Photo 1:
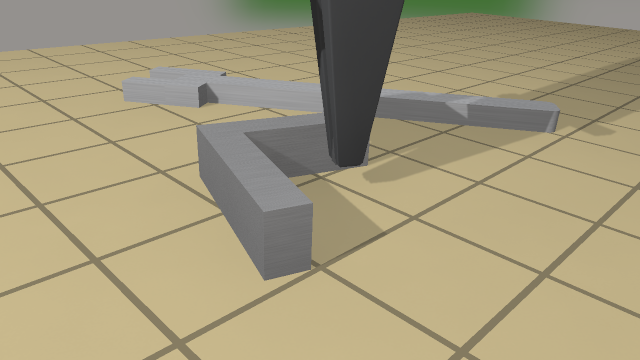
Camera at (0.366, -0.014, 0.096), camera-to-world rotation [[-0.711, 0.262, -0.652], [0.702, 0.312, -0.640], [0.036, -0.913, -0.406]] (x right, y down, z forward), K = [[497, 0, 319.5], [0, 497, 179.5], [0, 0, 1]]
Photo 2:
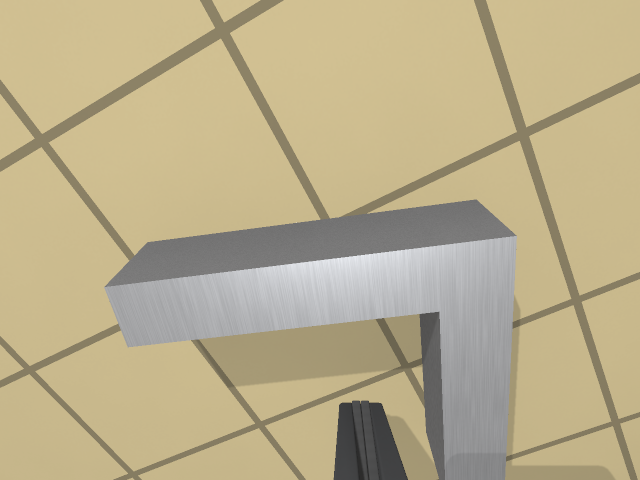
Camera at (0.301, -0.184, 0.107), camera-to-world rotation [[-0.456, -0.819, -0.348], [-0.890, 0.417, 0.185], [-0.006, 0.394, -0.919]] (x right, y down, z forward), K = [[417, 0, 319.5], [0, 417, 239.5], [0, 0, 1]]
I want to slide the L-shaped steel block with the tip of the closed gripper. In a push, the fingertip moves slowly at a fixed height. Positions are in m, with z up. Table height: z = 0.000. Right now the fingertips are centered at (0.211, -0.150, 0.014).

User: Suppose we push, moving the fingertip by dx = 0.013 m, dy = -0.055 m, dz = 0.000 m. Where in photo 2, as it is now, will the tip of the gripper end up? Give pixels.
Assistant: (530, 309)

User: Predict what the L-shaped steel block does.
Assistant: It slides, and turns counterclockwise by about 35° (seen from above).
